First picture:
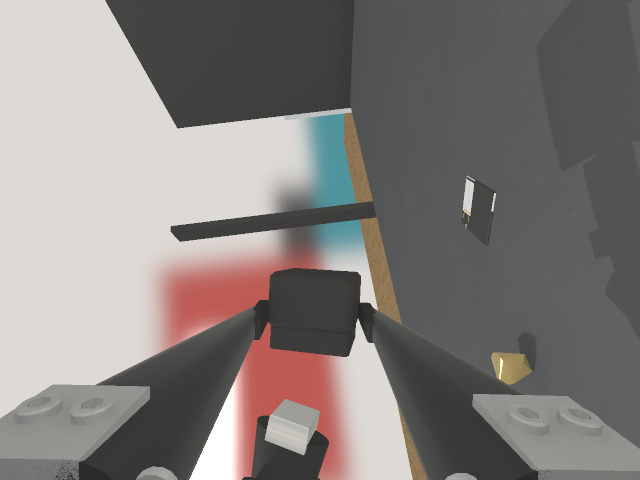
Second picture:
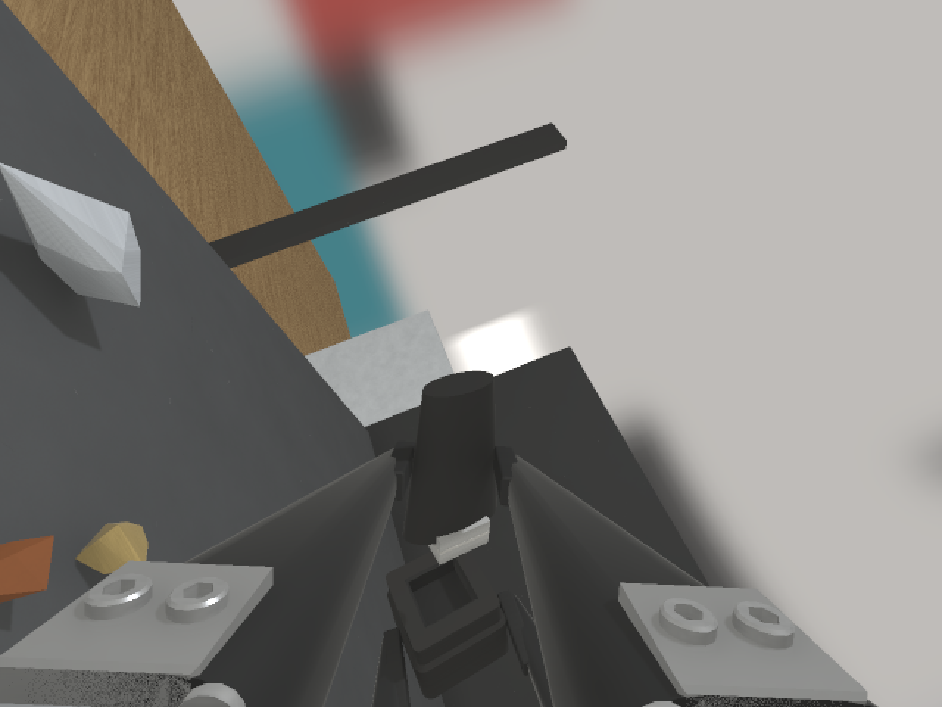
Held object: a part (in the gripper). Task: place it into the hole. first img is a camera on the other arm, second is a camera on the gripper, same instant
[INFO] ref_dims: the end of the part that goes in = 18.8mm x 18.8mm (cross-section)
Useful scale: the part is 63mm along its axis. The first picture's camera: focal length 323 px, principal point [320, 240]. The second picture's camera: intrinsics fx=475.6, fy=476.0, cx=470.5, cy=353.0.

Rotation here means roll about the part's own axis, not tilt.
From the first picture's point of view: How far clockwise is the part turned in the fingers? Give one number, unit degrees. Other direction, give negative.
31

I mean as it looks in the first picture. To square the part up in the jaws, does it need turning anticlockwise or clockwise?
anticlockwise

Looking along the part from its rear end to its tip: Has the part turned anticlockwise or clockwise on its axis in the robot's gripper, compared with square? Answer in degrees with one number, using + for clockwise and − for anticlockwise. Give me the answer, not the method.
-31

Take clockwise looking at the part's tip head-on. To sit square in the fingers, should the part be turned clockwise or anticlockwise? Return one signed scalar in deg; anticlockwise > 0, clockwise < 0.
31
